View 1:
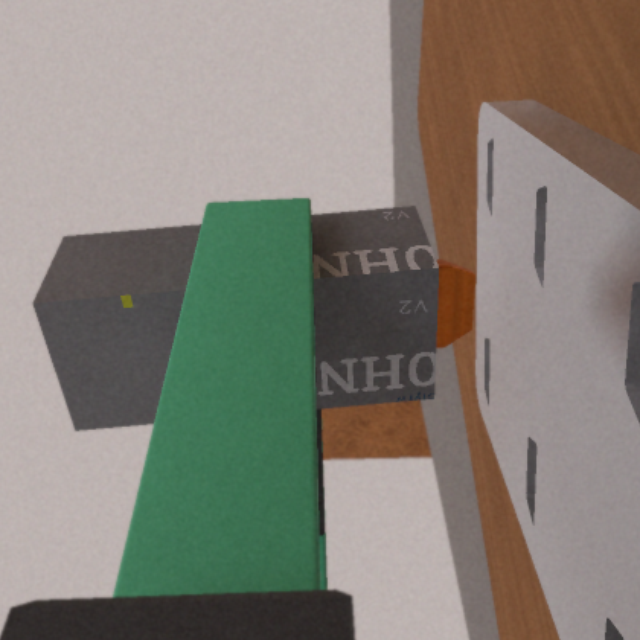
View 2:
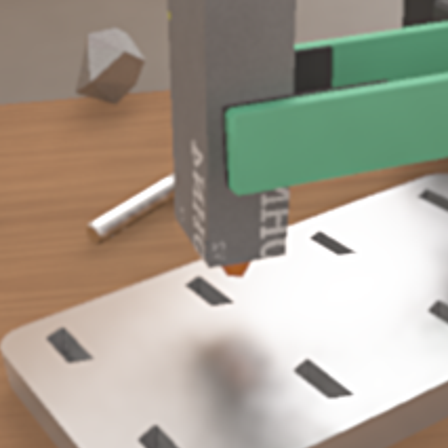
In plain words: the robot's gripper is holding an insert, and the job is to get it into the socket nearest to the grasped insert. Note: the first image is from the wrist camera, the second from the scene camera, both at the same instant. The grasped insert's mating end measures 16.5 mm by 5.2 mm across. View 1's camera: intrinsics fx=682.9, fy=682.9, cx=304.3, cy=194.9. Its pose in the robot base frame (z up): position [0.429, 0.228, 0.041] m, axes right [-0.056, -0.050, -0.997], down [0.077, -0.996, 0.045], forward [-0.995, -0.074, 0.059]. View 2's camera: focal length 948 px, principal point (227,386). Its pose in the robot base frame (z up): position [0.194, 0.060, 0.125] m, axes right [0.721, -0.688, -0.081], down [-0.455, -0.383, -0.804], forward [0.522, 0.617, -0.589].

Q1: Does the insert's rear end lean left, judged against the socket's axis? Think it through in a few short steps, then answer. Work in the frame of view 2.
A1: Tip at (228,267)
50 mm back along its center line: (228,37)
If it were straight, that would be at (208,40)
The difference has a component of 20.4 px right
At about 5.12 px/mm, that's 20.4 / 5.12 = 4.0 mm
Its rear end leans asin(4.0 / 50) = 5° that way, so its tip points left
=> No

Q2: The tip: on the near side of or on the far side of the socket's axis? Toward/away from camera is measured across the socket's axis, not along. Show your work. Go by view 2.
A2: View 2: tip at (228,267), socket at (207,292)
View 1: tip at (470,297), socket at (540,233)
Let g be the gap along the axis, d the offset away from view 2's camera, and s the offset to the right in view 2
s ≈ 5.5 mm
In view 2 it looks 5.0 mm out along the axis: 0.86 g + 0.5 d - 0.01 s = 5.0
In view 1 it looks 11.3 mm out along the axis: 0.96 g - 0.2 d - 0.18 s = 11.3
Solving: g = 11.0 mm, d = -8.8 mm
=> Near side

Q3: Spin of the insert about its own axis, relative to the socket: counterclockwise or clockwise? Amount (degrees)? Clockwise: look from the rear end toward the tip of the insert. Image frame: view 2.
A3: Clockwise, 14 deg

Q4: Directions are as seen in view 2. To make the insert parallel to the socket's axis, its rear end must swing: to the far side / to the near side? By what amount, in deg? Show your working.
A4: If it were straight, the insert would be seen about 61° from end-on
It's seen about 62° from end-on
Its rear end leans 62 - 61 = 1° to the far side, so its tip points to the near side
=> Near side, 1 deg
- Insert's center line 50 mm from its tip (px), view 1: (163,324)
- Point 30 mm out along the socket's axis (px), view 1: (350,241)
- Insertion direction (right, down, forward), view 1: [1.00, -0.05, -0.06]
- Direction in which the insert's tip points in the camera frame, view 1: [1.00, -0.09, 0.01]
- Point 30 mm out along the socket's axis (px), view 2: (194,174)
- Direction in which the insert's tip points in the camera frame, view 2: [0.00, 0.82, 0.57]
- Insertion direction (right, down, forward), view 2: [0.08, 0.80, 0.59]
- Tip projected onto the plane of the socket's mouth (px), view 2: (232,308)
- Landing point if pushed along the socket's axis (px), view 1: (539,294)

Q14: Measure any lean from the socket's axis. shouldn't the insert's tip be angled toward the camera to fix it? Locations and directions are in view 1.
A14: yes
